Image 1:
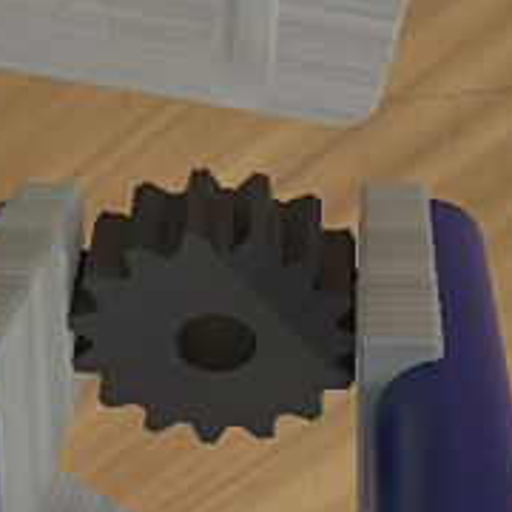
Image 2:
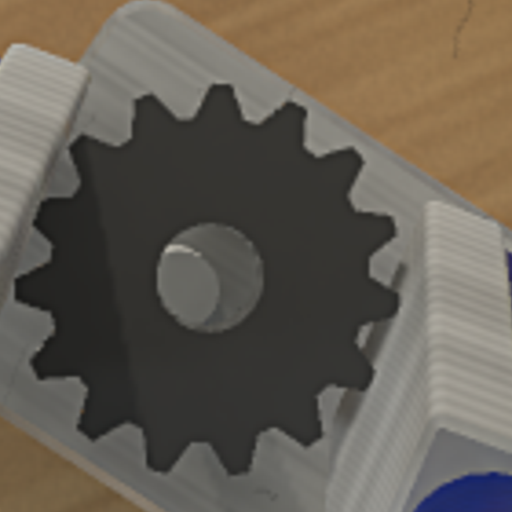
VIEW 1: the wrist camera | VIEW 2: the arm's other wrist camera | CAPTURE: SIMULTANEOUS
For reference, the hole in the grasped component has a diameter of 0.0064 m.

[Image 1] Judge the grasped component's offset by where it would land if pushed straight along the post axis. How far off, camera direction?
2.4 mm too far from the camera.
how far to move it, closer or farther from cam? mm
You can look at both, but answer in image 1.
closer, 2.4 mm
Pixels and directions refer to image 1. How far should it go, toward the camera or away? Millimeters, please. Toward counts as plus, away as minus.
+2.4 mm
